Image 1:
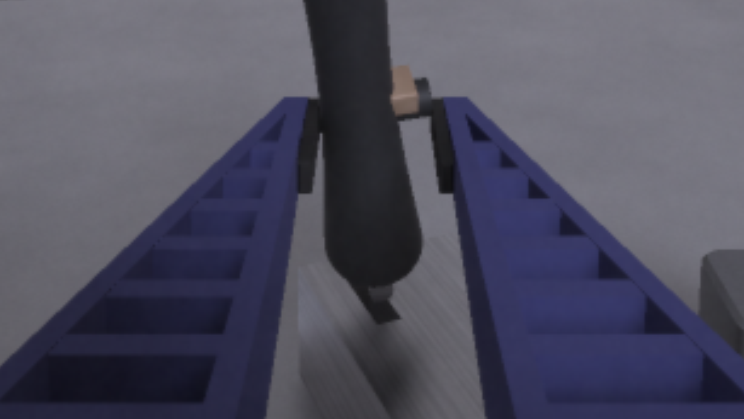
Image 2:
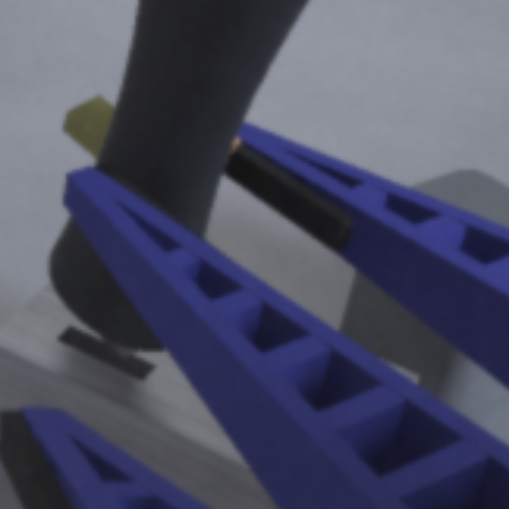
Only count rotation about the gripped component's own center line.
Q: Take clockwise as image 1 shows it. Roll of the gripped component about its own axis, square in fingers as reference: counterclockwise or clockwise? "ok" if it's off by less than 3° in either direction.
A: Counterclockwise

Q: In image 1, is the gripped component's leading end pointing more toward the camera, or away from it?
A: Away

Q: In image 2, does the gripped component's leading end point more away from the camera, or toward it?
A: Away
